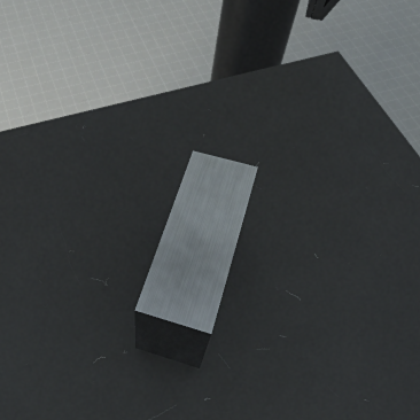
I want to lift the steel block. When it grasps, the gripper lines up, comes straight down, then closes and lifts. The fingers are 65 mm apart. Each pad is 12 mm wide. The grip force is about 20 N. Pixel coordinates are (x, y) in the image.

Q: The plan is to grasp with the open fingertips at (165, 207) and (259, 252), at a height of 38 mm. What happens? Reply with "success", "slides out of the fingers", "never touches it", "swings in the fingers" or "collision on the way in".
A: swings in the fingers
